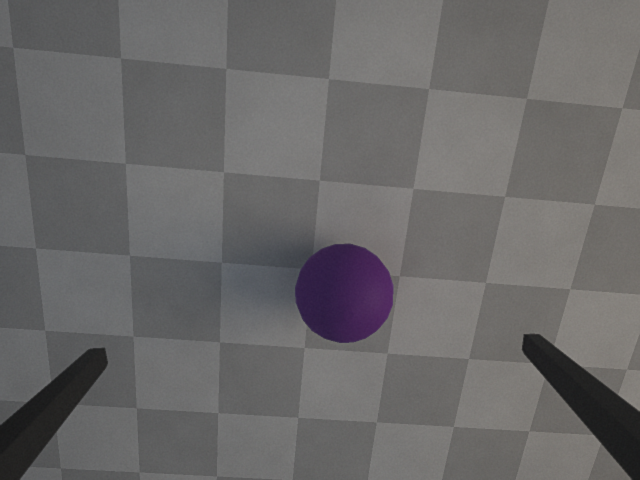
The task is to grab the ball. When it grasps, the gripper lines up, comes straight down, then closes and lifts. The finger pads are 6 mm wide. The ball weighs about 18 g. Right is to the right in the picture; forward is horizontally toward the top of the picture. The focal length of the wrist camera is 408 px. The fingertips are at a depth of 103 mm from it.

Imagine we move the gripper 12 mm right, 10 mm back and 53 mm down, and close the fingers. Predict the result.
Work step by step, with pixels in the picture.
Open fingertips: [207, 300] and [480, 291]
Their height above the table: 23 mm
Way in: clear.
The fingers overlap it by 15 mm from their tips.
Width at the pads: 36 mm
Once gripped, the pads press on it about 10° from head-on.
Weight: about 18 g
Center of mass: [344, 292], 0 mm horizontally from the middle of where it's gripped
The pads can hold that.
Answer: It's held firmly, and lifts cleanly.

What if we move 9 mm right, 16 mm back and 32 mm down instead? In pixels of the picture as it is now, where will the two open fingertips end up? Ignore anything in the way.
[186, 343] and [496, 333]

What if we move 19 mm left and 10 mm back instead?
[39, 390] and [446, 376]
